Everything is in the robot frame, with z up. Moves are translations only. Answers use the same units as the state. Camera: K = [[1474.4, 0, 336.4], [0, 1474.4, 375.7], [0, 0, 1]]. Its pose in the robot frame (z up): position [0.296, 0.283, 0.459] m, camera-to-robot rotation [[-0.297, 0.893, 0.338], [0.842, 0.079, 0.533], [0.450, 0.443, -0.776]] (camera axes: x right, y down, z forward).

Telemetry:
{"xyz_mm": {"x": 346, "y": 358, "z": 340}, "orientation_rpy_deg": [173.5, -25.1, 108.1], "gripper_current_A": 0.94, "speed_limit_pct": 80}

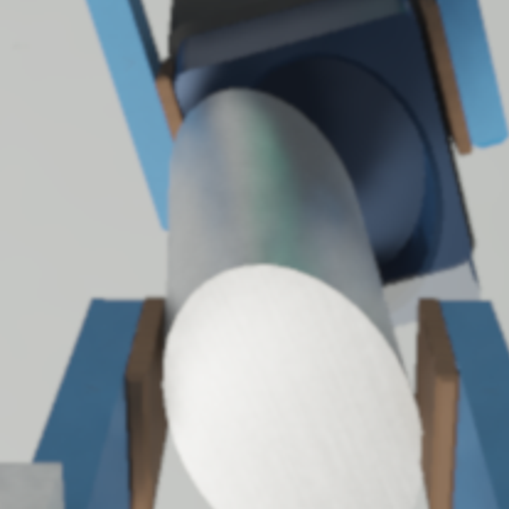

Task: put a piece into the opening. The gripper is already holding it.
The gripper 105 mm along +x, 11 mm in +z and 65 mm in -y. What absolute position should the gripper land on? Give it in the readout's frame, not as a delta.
{"x": 451, "y": 293, "z": 351}
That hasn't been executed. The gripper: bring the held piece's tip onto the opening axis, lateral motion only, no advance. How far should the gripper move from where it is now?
{"x": -3, "y": 8, "z": 3}
